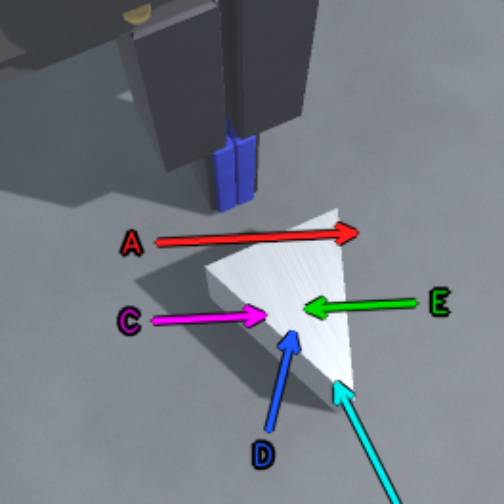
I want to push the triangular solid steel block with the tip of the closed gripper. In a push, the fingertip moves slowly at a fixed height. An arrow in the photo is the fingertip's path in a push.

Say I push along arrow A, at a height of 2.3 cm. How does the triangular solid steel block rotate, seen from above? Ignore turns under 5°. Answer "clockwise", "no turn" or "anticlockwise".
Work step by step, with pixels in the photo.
The push goes from (158, 242) to (353, 233).
In the photo, it goes mostly right.
The center of mass is at (294, 305). Projected to the push's height, it's at (296, 296).
The push's line passes above the center of mass.
Pushing right, above the center of mass, turns it clockwise.
Answer: clockwise
